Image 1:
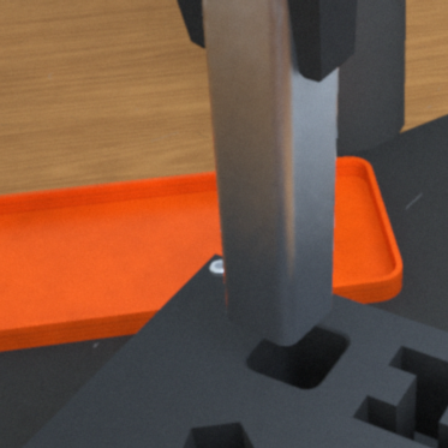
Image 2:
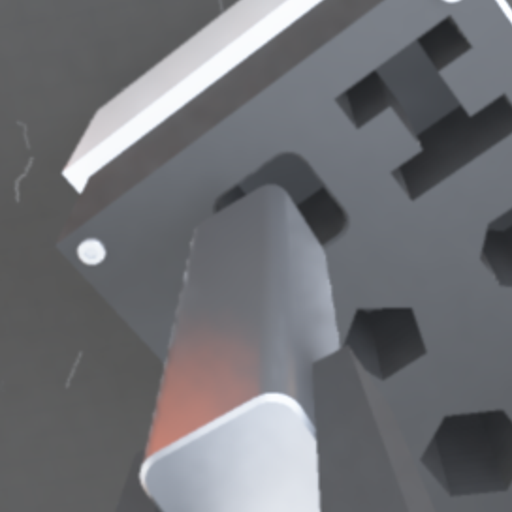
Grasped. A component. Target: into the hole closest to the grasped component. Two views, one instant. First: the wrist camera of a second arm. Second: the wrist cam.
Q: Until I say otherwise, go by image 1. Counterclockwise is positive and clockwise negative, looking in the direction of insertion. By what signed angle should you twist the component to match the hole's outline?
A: +6°
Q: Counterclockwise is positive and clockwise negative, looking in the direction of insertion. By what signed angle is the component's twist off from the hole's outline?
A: -6°
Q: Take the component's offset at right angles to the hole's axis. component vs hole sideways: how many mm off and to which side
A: 3.3 mm, left
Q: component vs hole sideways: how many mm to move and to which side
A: 3.3 mm, right
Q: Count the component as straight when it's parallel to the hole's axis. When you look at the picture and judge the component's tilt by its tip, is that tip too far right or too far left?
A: The tip is too far left.
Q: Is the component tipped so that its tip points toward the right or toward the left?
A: Its tip points toward the left.
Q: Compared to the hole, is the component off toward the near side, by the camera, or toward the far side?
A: Toward the far side, 3.6 mm.
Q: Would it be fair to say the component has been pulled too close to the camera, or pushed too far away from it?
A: pushed
